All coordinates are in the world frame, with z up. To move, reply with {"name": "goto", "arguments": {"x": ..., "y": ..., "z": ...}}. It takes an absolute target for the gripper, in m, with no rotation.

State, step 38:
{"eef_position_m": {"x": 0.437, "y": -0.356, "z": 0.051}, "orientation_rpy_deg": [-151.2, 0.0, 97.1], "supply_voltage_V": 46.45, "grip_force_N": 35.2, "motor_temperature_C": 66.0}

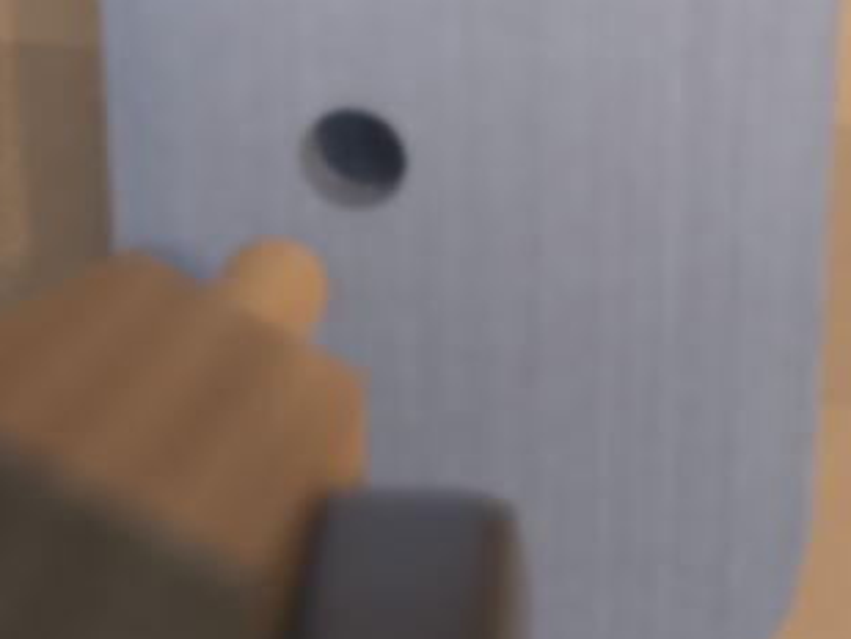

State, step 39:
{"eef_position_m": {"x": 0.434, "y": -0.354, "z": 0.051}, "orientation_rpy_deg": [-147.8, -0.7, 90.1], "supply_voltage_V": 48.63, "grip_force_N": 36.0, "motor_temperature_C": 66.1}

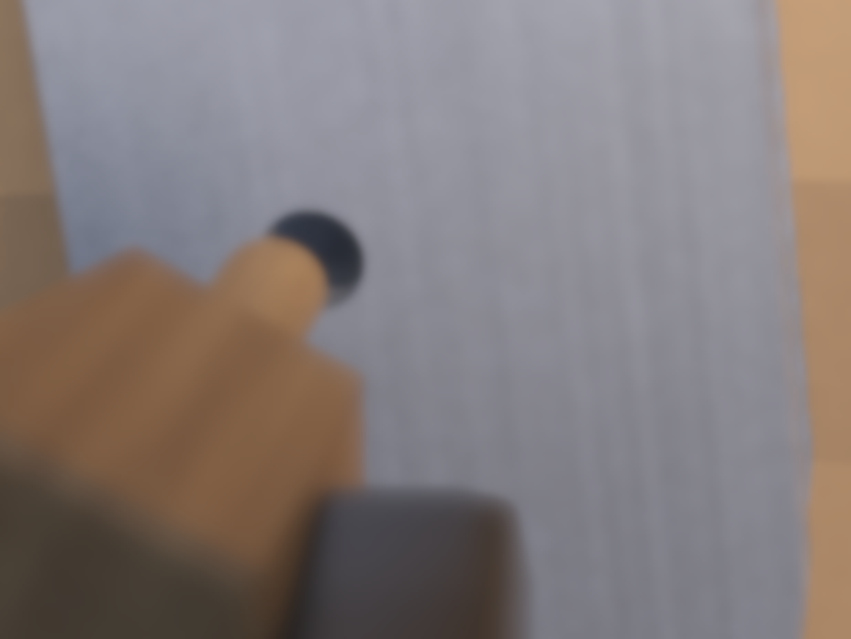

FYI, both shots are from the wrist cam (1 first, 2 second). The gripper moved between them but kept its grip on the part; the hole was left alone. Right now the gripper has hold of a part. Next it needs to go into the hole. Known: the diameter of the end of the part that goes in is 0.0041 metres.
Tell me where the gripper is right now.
{"x": 0.434, "y": -0.354, "z": 0.051}
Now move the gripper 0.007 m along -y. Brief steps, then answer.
Now at {"x": 0.434, "y": -0.354, "z": 0.051}
Move by {"x": 0.000, "y": -0.007, "z": 0.000}
x: 0.434 + 0.000 = 0.434
y: -0.354 - 0.007 = -0.361
z: 0.051 + 0.000 = 0.051
Answer: {"name": "goto", "arguments": {"x": 0.434, "y": -0.361, "z": 0.051}}
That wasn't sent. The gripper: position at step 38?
{"x": 0.437, "y": -0.356, "z": 0.051}
